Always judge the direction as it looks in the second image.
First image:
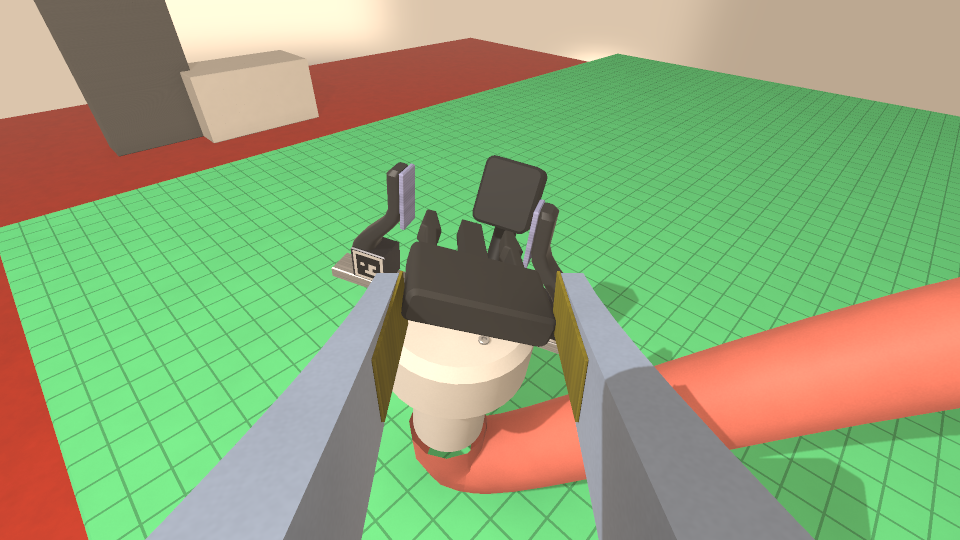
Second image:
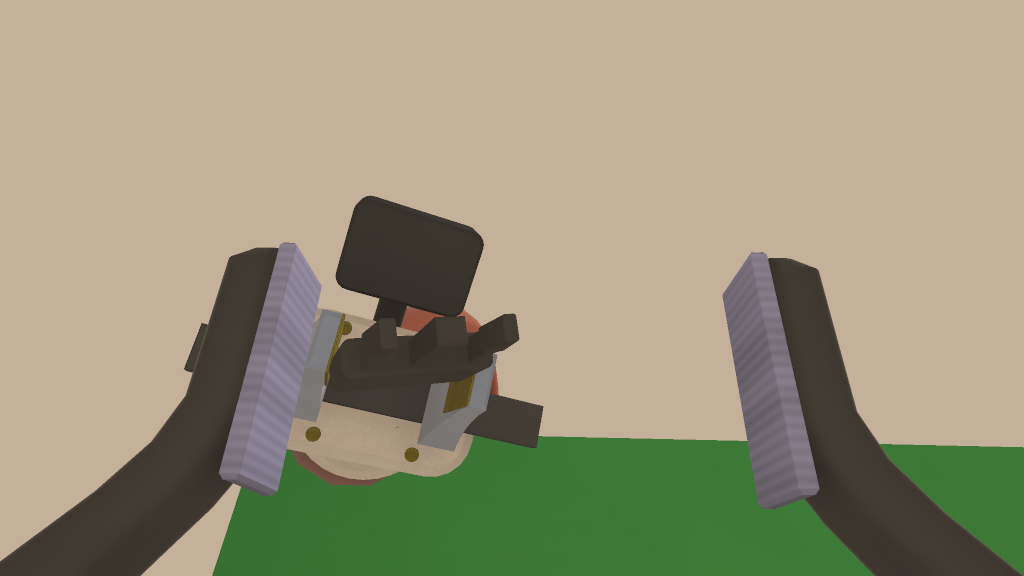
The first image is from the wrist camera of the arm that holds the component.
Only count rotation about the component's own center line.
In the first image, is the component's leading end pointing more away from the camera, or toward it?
Away

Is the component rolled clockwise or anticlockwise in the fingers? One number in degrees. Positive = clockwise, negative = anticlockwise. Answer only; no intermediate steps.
-19

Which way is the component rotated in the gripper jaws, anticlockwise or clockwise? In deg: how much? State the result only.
19° anticlockwise
